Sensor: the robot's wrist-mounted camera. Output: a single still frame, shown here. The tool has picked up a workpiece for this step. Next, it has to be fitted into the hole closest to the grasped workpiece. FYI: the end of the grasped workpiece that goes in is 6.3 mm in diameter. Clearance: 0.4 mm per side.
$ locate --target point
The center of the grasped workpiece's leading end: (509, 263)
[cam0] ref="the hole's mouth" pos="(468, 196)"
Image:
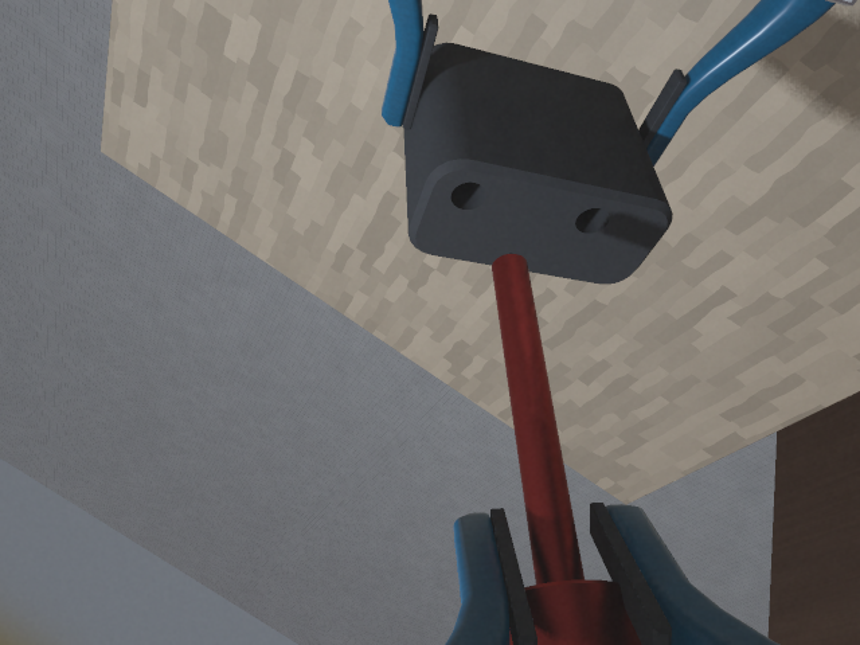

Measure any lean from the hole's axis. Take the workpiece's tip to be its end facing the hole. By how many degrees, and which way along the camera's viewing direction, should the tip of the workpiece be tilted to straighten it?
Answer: 3° away from the camera

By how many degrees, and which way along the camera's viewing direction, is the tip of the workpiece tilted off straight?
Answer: 3° toward the camera

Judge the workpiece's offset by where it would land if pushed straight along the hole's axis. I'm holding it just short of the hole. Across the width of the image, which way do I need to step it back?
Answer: To the left.

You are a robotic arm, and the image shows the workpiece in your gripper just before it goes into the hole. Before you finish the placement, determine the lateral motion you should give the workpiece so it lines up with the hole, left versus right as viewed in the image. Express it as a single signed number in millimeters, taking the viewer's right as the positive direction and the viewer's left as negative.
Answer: -5.5 mm

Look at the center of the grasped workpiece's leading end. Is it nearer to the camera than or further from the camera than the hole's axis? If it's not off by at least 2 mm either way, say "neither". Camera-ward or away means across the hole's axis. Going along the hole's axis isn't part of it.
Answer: neither

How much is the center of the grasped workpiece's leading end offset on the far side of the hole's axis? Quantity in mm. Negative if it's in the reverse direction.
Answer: -1.3
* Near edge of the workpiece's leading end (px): (507, 253)
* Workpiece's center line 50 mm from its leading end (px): (555, 552)
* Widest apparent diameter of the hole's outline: 36 px
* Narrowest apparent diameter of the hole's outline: 27 px
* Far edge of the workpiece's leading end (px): (510, 271)
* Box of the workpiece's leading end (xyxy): [494, 253, 523, 272]
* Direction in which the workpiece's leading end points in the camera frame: [-0.05, -0.81, 0.59]
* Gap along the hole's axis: 20.6 mm
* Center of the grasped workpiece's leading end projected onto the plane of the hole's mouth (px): (495, 186)
